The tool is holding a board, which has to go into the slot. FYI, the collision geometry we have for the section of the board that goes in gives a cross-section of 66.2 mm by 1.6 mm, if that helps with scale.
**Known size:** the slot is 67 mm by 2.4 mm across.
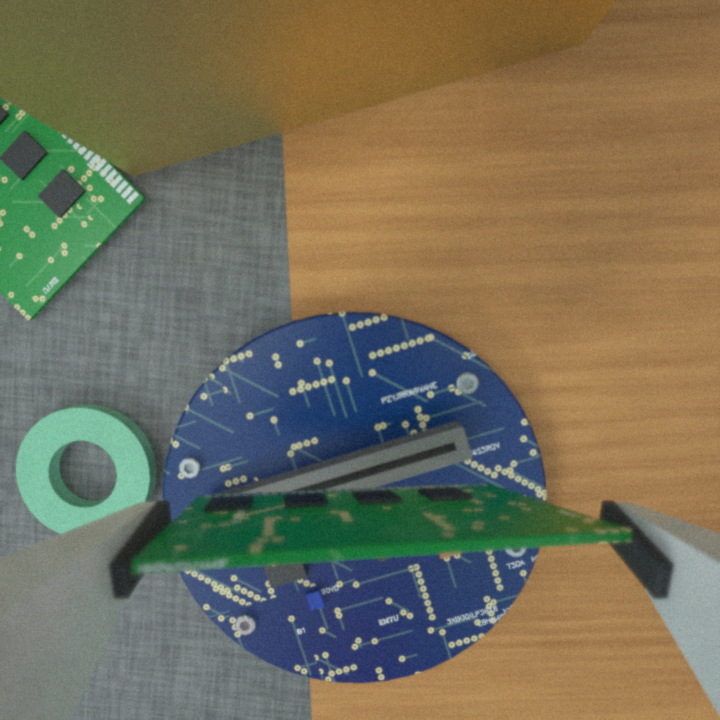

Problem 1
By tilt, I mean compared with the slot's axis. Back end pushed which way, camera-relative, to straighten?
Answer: Away from the camera.

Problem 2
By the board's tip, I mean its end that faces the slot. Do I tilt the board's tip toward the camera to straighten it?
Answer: Yes.

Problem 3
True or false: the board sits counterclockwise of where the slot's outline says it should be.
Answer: False.

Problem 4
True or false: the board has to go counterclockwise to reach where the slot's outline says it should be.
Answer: True.

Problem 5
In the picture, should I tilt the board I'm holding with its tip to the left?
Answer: No

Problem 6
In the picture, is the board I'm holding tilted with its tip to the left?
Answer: Yes

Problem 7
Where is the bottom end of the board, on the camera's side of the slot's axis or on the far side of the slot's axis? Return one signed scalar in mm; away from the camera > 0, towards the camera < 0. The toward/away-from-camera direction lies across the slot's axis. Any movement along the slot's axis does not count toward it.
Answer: -4.4
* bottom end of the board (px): (350, 492)
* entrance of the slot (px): (332, 482)
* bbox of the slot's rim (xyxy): [213, 442, 455, 522]
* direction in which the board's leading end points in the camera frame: [-0.16, 0.12, 0.98]
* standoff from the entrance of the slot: 16.1 mm
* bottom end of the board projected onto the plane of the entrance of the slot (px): (353, 469)
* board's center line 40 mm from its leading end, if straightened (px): (341, 595)
